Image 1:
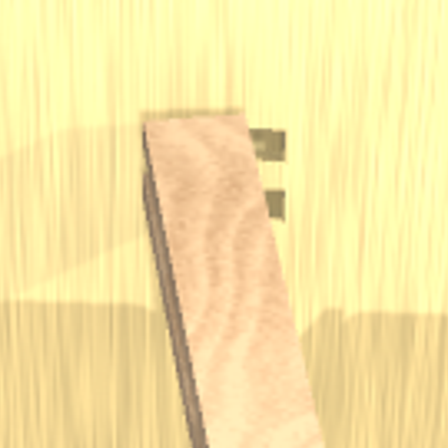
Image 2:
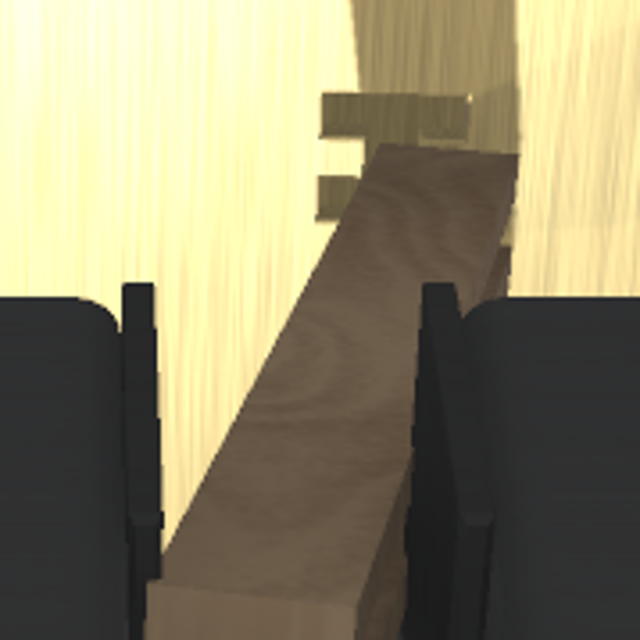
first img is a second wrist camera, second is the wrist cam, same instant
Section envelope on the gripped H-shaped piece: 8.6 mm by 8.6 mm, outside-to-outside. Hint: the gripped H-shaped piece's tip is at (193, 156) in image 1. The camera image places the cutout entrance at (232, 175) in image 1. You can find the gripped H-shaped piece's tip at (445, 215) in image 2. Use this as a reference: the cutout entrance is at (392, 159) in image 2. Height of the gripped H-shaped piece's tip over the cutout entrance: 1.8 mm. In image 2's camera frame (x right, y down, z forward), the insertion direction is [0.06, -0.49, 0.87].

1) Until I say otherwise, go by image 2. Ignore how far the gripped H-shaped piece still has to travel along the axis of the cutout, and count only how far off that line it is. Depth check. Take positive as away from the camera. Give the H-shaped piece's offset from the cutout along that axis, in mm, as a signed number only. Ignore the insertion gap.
+3.2
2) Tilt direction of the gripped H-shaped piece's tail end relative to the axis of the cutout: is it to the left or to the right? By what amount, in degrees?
Left, 8°
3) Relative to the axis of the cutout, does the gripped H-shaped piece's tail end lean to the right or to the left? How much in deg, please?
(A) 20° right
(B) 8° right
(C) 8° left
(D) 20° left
C
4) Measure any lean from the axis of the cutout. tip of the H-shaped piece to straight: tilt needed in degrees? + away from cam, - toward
-14°
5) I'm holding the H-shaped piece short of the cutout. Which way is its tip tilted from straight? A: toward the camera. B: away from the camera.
B
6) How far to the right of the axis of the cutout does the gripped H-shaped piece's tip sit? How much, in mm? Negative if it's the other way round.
3.0
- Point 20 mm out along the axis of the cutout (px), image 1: (231, 302)
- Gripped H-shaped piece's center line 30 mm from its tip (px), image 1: (249, 417)
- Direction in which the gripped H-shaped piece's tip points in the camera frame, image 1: [-0.18, -0.79, 0.59]
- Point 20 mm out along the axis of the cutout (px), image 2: (401, 322)
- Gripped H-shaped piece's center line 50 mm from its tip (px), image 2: (330, 490)
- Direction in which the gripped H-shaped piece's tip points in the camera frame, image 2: [0.22, -0.28, 0.94]
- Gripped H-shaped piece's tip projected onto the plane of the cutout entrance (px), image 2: (443, 201)
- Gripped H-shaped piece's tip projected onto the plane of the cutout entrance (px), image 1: (193, 145)
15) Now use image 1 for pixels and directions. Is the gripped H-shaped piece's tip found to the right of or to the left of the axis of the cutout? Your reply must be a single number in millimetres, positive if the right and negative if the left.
-3.4
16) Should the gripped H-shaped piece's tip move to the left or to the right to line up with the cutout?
Right
